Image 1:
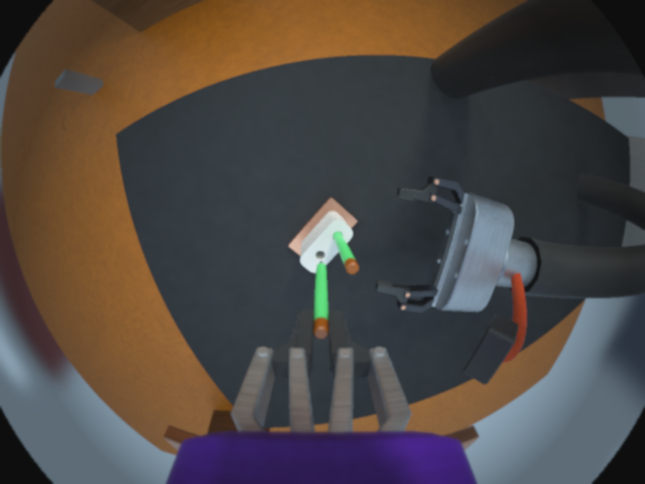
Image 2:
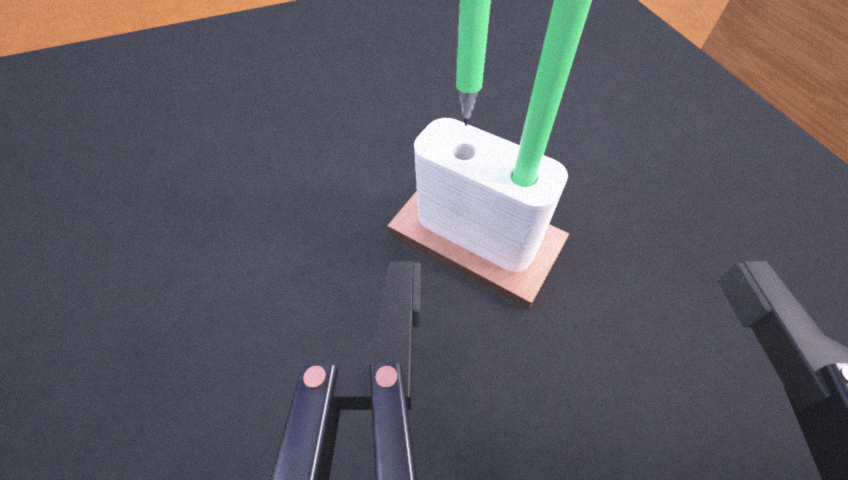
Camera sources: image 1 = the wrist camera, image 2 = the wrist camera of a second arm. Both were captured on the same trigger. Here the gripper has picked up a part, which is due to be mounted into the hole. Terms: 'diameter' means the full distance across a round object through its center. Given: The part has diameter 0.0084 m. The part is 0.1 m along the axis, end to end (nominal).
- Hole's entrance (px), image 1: (320, 255)
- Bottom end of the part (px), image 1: (321, 260)
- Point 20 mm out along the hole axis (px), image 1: (321, 263)
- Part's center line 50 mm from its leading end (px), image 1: (321, 287)
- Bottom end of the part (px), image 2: (465, 125)
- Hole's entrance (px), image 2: (463, 150)
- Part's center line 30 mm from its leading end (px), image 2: (472, 41)
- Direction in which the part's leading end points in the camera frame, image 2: [0.02, 0.60, 0.80]
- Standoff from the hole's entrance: 12 mm
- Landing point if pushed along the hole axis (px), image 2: (463, 150)
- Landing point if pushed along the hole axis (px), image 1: (320, 255)
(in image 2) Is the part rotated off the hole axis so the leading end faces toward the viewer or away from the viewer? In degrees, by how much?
Toward, 4°
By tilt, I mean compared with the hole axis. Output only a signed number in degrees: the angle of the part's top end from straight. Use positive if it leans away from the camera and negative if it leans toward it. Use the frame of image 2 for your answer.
4
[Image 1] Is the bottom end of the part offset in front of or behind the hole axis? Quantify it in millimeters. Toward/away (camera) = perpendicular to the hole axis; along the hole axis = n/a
0 mm
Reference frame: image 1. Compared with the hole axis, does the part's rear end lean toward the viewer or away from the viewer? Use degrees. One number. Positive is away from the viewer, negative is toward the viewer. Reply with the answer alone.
-1
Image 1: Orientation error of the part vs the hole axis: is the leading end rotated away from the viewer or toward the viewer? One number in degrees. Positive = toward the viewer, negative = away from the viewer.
-1
